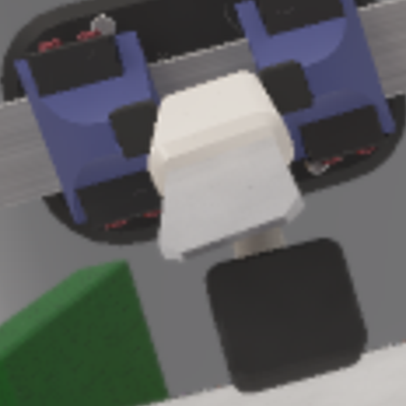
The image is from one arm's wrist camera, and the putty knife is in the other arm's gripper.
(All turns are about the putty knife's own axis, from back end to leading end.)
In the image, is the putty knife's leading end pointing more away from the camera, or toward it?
Toward

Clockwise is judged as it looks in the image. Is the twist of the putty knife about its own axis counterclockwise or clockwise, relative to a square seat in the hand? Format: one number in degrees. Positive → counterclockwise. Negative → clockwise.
+3
